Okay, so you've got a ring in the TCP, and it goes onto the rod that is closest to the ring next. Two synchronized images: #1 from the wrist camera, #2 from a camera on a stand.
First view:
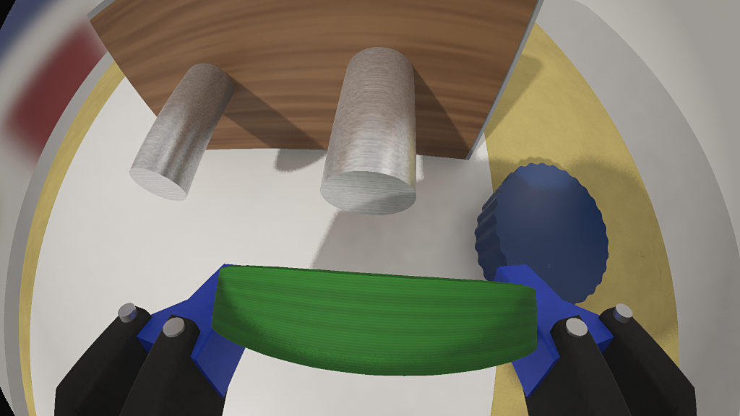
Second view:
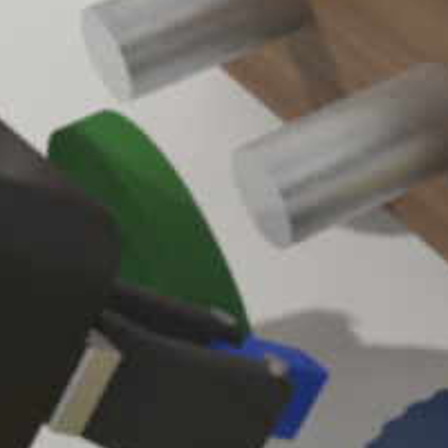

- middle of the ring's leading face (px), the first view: (376, 298)
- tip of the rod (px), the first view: (367, 196)
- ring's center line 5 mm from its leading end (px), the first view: (374, 323)
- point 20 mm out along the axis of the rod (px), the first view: (359, 291)
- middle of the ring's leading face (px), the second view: (173, 263)
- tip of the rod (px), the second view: (261, 198)
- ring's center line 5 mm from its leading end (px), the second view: (149, 275)
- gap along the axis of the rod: 20.9 mm
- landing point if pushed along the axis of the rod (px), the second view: (272, 217)
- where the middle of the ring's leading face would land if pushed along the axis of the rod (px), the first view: (383, 202)
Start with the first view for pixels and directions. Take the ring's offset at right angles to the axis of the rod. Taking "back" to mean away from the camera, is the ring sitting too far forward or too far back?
too far back
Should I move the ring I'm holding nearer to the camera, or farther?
I should move it nearer.
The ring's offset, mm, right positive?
3.4 mm
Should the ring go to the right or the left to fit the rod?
It should go to the left.
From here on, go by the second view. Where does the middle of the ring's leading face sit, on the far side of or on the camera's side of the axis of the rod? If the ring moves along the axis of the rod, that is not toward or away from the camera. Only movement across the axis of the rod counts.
camera's side
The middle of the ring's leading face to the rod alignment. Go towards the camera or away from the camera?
away
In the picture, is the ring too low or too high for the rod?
It's too low in the picture.
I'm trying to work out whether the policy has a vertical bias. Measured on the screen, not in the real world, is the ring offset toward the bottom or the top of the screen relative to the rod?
Bottom
